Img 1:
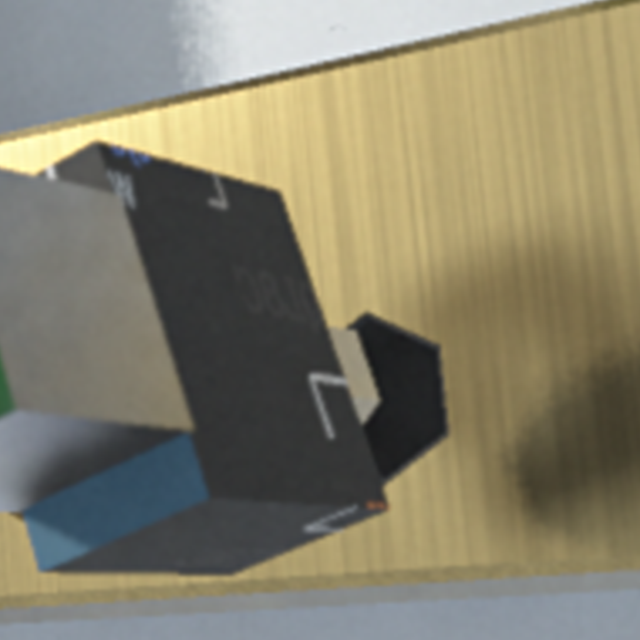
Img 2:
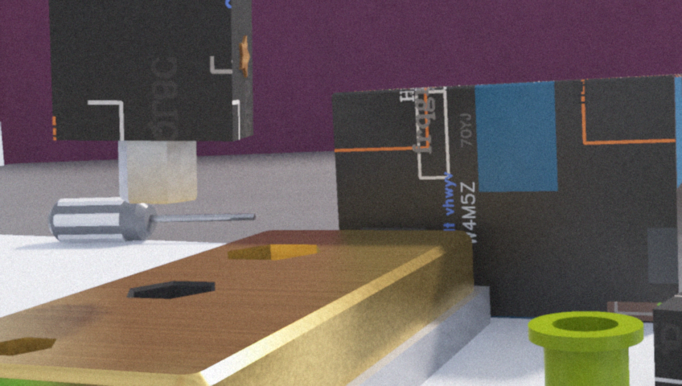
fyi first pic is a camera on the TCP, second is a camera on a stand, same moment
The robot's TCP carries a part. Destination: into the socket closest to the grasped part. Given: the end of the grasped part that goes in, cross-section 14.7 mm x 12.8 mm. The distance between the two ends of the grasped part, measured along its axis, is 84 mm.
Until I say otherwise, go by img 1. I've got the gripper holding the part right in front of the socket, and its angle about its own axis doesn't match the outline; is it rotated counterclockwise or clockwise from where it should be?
It's rotated 16° counterclockwise from where it should be.

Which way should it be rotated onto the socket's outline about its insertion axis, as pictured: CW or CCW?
CW

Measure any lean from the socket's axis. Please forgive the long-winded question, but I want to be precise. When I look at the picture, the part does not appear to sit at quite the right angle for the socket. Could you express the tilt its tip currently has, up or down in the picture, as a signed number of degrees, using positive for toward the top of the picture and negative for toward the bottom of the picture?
-3°

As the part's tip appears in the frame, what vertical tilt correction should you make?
Tip tilted up

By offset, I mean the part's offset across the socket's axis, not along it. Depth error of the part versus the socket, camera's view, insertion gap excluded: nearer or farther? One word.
nearer

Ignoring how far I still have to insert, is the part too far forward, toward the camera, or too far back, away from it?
It's too far forward.
